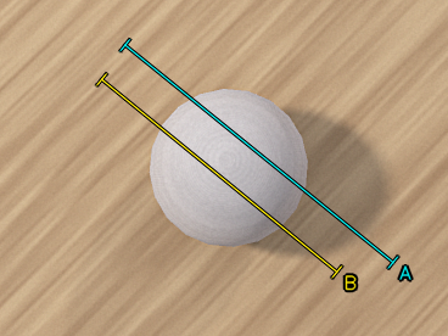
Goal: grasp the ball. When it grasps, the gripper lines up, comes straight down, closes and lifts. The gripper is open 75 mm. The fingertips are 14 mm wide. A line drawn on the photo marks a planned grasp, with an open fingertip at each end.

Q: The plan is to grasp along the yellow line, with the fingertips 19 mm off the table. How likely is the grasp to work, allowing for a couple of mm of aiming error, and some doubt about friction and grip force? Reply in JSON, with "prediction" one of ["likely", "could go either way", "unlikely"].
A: {"prediction": "likely"}
